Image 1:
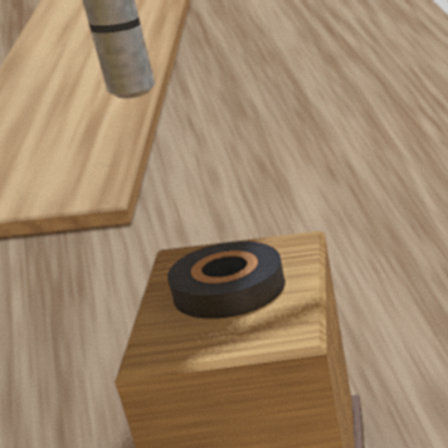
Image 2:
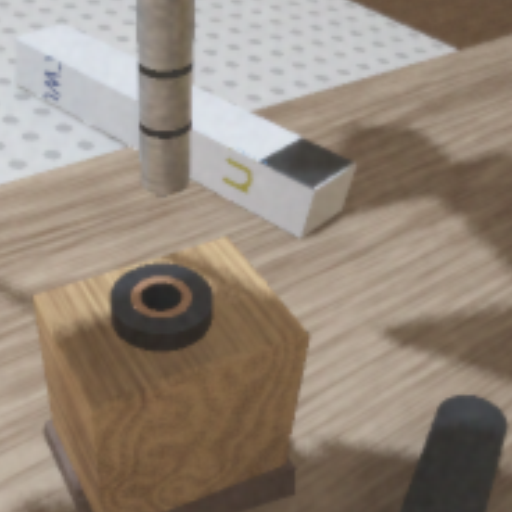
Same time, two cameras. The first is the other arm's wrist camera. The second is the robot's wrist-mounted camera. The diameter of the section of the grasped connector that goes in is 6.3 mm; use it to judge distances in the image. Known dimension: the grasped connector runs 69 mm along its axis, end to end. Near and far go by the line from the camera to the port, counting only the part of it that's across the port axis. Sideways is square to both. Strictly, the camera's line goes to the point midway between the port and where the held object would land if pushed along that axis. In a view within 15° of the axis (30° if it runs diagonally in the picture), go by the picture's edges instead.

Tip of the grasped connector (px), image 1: x=132, y=93
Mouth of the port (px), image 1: x=224, y=266
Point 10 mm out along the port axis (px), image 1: x=210, y=205
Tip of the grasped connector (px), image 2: x=165, y=186
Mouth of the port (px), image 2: x=161, y=296
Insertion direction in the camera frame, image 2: [0.03, 0.69, 0.72]
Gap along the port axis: 26.6 mm
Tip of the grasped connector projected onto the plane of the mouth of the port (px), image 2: x=164, y=331
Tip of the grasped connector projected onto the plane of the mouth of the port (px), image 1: x=177, y=263

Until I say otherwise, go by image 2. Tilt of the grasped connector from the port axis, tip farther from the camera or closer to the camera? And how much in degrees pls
0°

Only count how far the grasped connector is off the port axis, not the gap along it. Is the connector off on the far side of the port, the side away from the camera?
No

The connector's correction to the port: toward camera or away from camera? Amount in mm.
Away from camera, 7.8 mm.

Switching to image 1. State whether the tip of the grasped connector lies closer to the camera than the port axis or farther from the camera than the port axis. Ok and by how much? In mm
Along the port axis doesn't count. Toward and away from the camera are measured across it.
4.3 mm farther

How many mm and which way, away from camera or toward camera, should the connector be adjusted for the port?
4.3 mm toward the camera.
